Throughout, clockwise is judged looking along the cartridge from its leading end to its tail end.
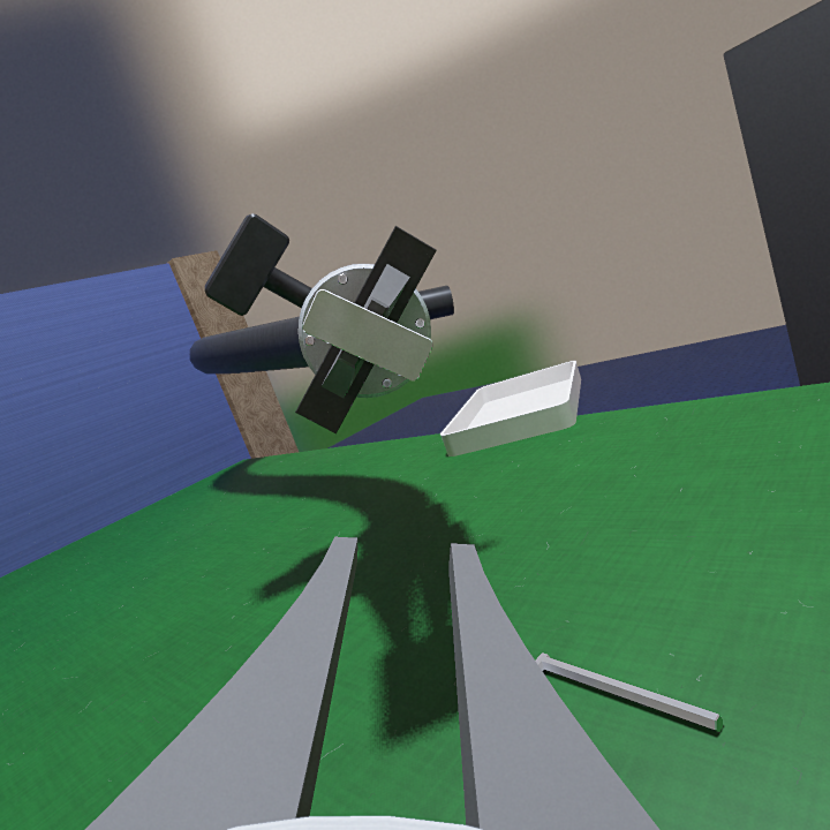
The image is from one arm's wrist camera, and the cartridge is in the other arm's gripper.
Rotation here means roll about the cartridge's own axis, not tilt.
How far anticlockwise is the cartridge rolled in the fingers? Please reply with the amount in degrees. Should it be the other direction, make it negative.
4.5

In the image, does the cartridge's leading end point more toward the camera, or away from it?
toward
